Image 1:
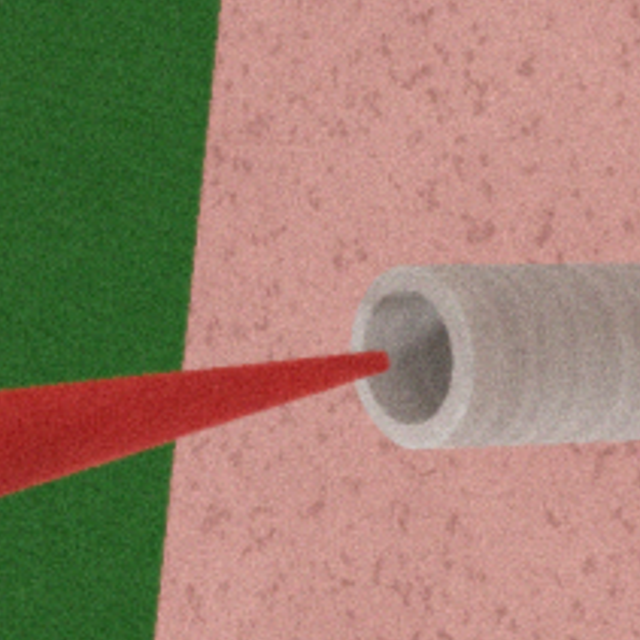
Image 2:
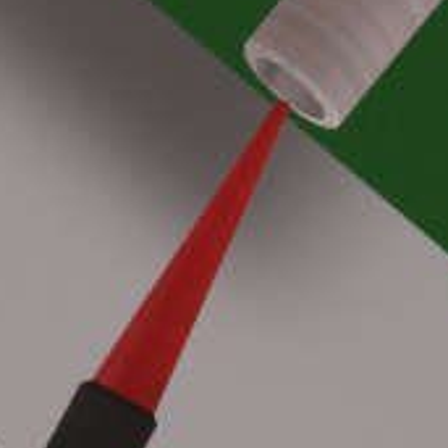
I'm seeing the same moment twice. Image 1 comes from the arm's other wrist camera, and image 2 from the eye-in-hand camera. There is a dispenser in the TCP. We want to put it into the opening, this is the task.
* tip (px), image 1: (383, 360)
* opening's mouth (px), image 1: (406, 356)
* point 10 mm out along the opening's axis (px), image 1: (289, 360)
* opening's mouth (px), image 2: (289, 88)
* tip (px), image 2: (284, 102)
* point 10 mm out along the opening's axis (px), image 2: (229, 162)
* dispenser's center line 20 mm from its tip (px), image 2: (192, 269)
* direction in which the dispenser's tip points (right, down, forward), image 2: [0.49, -0.87, -0.10]
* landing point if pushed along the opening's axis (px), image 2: (291, 93)
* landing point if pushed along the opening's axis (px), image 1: (397, 360)

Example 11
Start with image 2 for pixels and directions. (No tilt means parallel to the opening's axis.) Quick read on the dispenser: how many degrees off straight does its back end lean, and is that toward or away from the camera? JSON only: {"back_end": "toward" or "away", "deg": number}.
{"back_end": "away", "deg": 3}

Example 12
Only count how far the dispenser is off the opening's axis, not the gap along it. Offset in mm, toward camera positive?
-0.9 mm

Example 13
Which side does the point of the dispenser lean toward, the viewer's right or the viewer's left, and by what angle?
The viewer's left, 11°

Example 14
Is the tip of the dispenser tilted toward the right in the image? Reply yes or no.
no

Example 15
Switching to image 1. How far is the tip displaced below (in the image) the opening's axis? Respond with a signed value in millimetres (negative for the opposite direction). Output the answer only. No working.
0.2
